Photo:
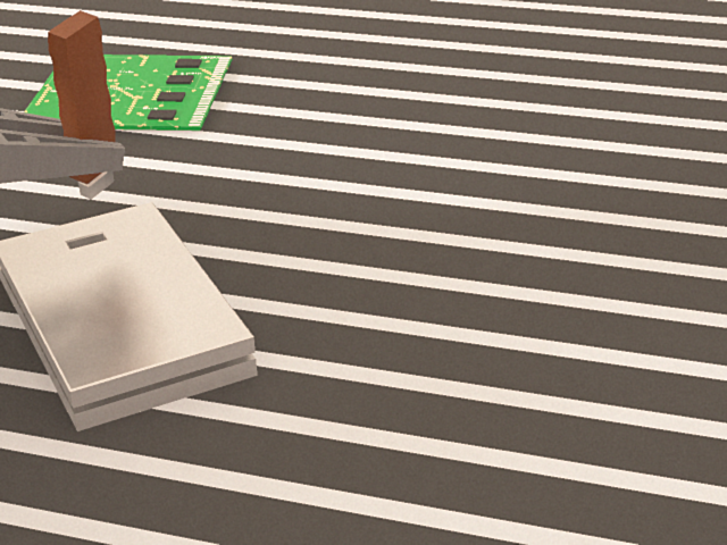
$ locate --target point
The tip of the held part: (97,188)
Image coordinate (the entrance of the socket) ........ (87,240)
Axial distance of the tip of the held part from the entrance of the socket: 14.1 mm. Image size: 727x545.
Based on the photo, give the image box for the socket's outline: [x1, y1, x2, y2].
[66, 231, 107, 248]
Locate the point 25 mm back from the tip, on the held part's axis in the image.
(85,111)
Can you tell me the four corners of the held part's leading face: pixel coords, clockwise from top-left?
(81,195), (103,177), (113,182), (91,199)
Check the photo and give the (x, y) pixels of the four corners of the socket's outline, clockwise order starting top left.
(66,241), (102,231), (107,239), (70,248)
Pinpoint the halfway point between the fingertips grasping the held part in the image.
(111,147)
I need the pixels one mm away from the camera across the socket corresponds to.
1.8
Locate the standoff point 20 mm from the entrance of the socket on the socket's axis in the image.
(76,175)
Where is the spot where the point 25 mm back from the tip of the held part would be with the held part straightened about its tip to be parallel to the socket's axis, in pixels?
(84,103)
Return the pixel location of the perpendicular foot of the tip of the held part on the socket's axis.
(79,194)
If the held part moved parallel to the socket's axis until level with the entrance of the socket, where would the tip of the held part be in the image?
(104,233)
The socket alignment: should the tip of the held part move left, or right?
left
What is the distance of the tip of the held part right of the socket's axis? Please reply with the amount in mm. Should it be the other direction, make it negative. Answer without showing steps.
5
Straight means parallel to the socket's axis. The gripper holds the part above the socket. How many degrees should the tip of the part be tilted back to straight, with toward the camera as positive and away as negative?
+9°
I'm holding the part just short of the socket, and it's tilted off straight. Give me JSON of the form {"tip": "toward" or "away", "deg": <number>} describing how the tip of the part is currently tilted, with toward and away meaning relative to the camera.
{"tip": "away", "deg": 9}
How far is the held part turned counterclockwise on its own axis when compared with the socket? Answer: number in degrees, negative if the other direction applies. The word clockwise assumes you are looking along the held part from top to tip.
32
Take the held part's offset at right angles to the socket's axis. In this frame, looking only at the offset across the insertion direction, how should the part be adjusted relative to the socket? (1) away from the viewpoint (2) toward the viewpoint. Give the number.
2
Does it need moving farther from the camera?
No.
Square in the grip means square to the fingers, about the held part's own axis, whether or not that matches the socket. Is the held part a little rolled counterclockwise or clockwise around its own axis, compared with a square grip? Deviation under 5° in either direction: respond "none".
counterclockwise
